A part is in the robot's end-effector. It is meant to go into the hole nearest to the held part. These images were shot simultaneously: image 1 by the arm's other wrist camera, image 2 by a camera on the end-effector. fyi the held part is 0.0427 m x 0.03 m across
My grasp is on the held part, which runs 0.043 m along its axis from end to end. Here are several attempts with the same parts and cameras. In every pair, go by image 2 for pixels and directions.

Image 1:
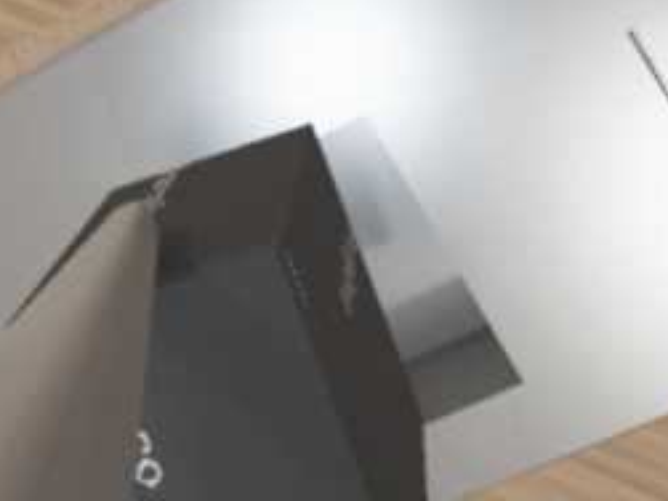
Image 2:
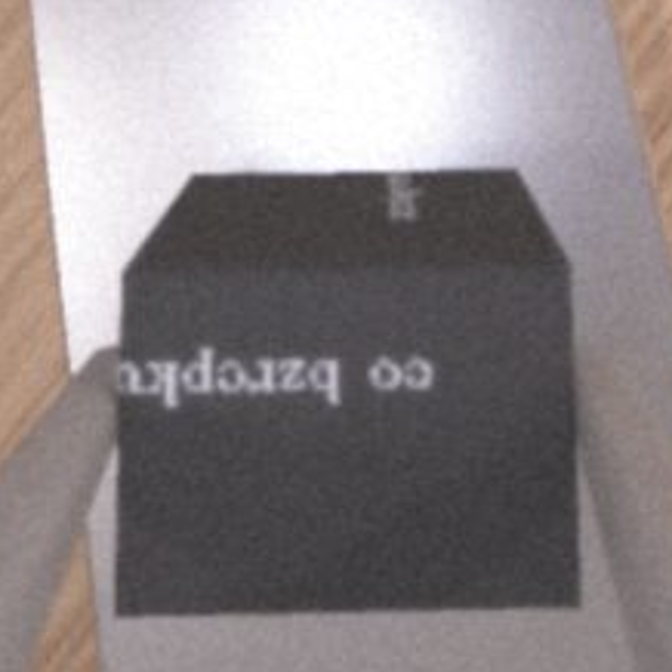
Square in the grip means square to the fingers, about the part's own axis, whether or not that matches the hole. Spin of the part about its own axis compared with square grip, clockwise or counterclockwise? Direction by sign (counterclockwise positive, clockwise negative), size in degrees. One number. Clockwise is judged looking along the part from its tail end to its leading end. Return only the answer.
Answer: 1
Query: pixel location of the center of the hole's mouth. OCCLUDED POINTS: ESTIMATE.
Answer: (315, 347)

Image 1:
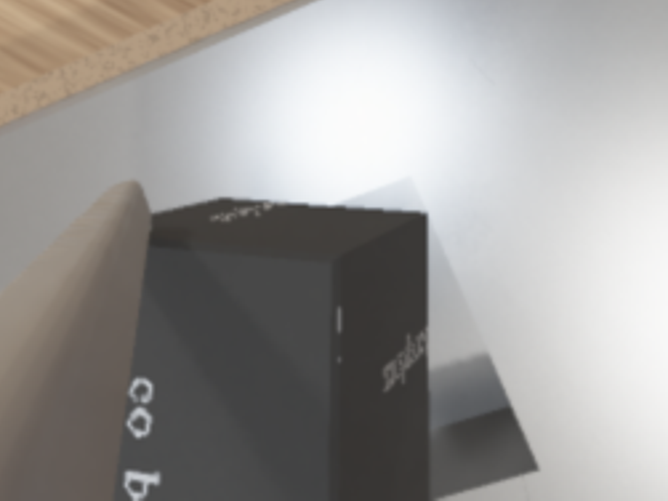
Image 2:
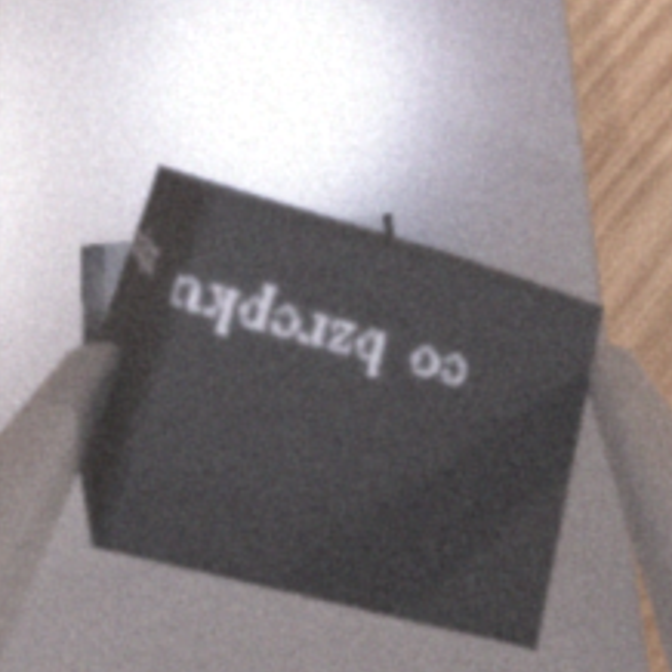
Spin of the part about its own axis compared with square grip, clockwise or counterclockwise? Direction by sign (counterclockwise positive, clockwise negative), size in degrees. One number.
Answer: -17
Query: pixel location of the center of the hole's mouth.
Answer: (244, 349)

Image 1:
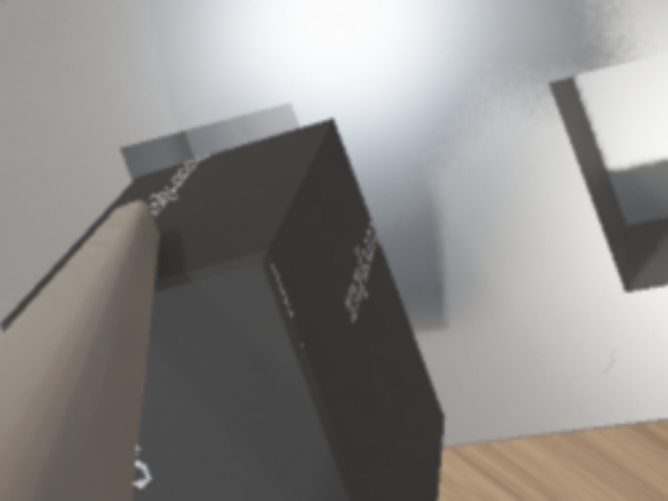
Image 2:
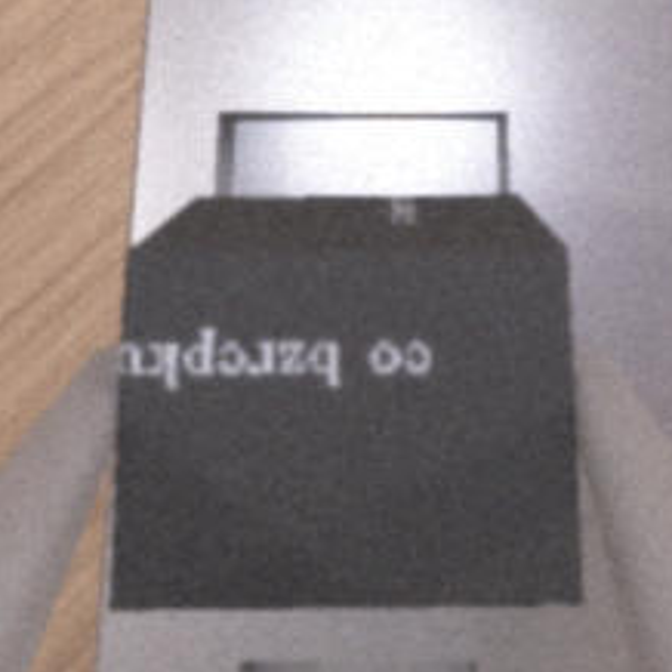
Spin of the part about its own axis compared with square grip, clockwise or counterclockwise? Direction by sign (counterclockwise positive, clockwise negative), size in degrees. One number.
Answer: 0
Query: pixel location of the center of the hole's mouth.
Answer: (361, 221)
